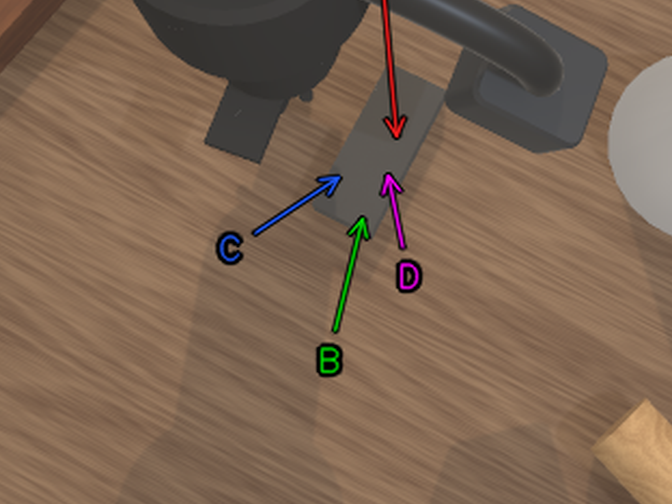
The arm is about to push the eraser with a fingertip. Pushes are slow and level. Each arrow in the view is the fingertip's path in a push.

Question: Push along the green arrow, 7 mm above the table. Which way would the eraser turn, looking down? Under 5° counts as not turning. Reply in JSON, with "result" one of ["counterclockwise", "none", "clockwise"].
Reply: {"result": "none"}
